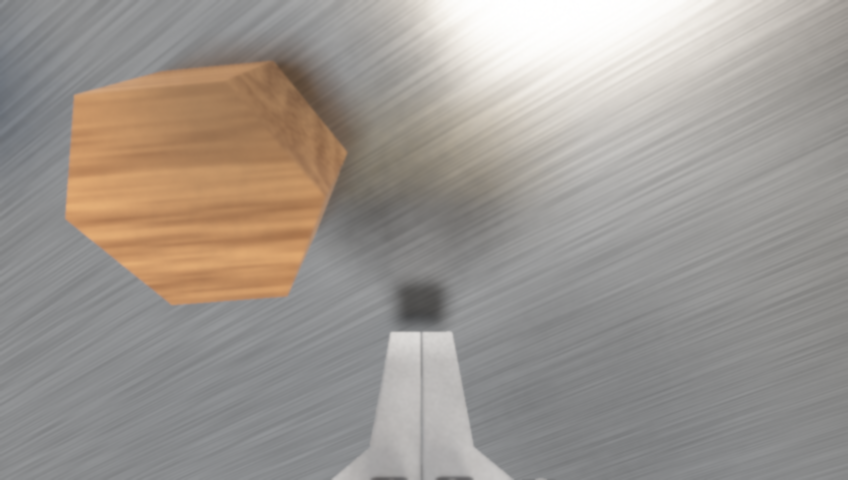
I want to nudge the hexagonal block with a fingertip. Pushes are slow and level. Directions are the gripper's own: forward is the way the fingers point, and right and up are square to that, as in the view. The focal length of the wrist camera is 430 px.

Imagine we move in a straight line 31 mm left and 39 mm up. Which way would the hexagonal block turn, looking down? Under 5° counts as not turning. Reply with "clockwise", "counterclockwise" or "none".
none

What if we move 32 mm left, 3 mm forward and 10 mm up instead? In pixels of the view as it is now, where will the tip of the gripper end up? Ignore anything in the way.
(297, 319)
